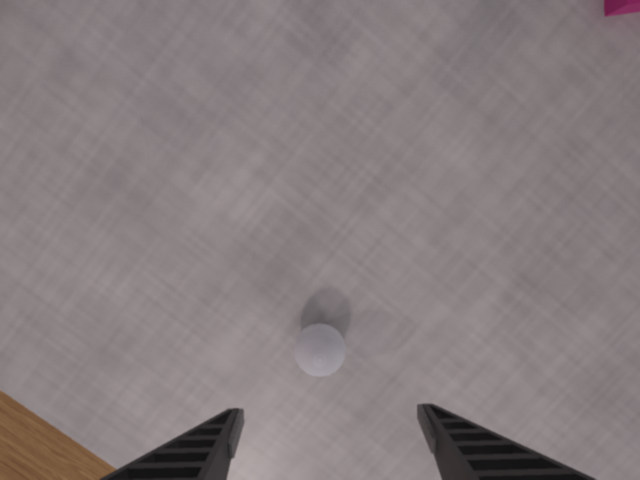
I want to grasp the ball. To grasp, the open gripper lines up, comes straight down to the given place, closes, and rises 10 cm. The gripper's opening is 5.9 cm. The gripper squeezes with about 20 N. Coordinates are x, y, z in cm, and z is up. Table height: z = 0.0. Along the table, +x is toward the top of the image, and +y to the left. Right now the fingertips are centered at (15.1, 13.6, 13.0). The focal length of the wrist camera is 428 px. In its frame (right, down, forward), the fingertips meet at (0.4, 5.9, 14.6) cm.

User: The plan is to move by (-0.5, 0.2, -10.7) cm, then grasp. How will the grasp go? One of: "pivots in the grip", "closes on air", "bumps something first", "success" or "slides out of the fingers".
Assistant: closes on air

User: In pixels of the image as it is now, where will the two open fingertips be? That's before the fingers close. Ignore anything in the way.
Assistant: (272, 321) and (372, 319)

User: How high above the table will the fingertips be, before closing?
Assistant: 2.3 cm
